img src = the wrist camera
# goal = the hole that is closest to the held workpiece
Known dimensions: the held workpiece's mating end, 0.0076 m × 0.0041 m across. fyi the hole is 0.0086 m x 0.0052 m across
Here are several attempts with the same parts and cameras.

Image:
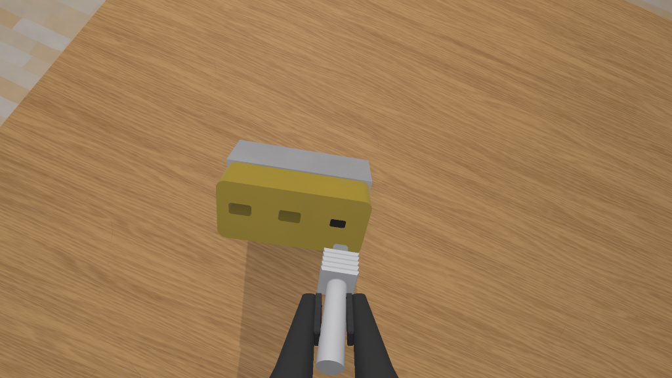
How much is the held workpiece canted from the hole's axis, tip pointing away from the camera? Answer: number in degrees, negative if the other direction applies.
1
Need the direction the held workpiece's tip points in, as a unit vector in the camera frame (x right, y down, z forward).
[0.08, -0.52, 0.85]
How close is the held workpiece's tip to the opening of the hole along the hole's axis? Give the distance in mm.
18 mm

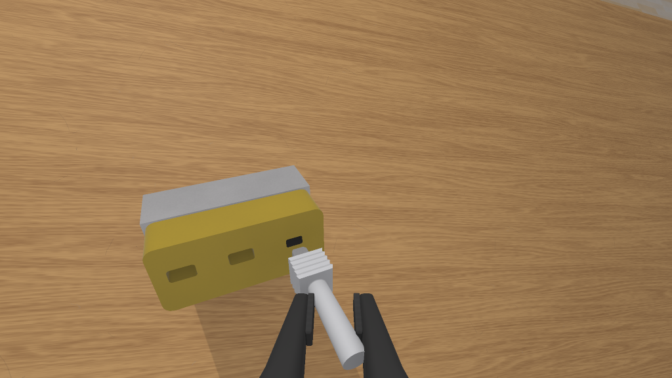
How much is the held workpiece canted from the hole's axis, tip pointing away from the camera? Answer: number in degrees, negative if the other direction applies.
0
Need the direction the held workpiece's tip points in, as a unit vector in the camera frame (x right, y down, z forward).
[-0.41, -0.48, 0.77]
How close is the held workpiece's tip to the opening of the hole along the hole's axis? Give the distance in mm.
7 mm

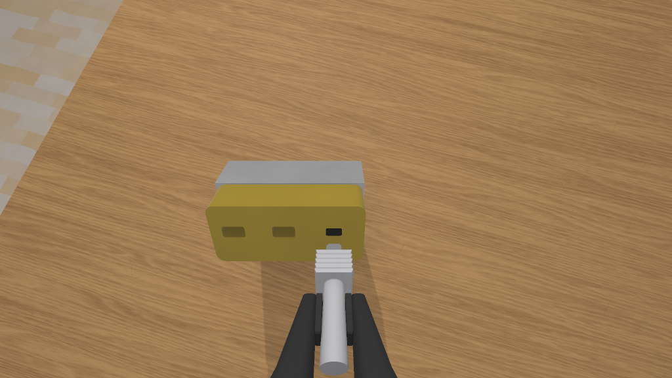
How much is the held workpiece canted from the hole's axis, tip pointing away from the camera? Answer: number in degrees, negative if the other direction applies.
0
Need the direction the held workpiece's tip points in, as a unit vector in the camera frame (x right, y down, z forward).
[0.00, -0.54, 0.84]
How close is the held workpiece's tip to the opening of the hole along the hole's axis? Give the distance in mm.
11 mm

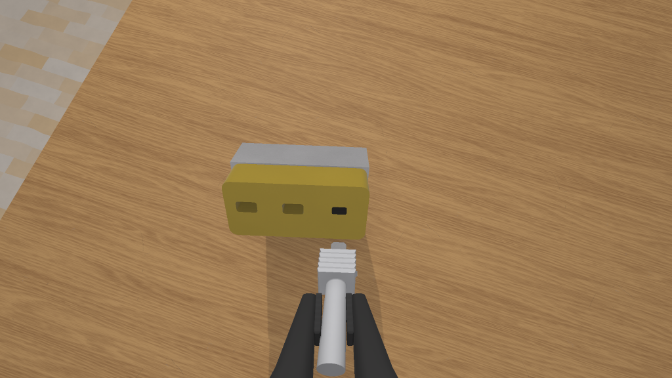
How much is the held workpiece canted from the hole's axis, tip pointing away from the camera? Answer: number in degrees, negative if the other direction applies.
-1
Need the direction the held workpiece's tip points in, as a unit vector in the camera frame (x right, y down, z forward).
[0.06, -0.56, 0.82]
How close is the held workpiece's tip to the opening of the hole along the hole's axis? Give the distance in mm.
28 mm

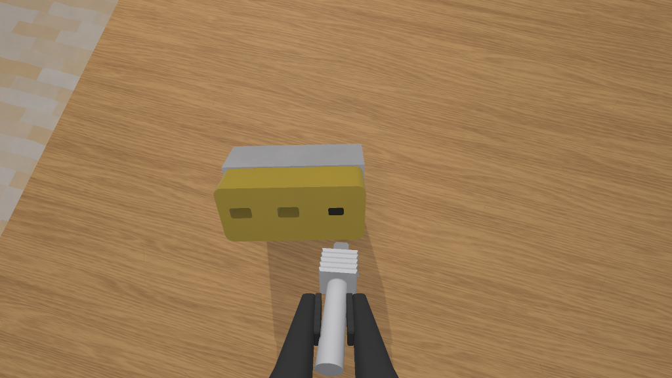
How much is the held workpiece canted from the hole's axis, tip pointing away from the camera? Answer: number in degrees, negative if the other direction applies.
0
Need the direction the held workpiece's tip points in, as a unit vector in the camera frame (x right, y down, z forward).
[0.09, -0.57, 0.82]
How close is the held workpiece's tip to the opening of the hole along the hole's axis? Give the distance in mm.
24 mm

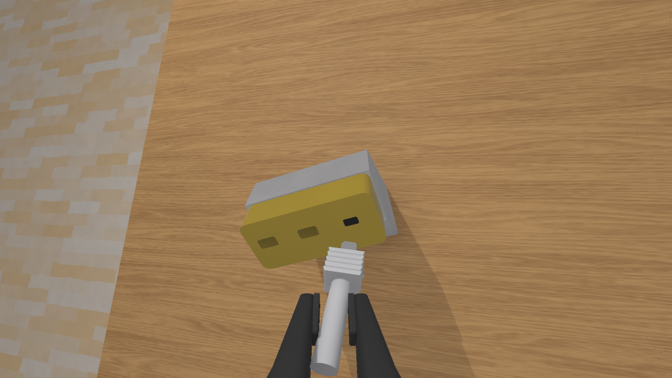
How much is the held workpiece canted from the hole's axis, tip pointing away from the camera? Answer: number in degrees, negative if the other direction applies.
-2
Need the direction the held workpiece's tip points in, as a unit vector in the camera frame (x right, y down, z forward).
[0.19, -0.58, 0.80]
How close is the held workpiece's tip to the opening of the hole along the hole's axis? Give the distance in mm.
25 mm

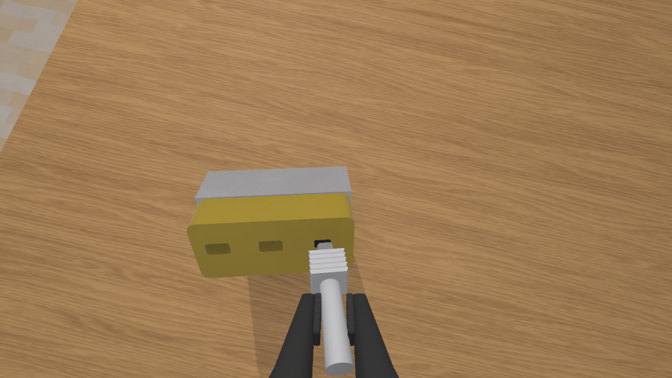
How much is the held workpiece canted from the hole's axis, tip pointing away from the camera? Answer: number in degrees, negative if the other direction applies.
0
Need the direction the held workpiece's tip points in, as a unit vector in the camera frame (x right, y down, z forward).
[-0.11, -0.56, 0.82]
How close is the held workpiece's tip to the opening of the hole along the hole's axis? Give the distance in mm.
5 mm
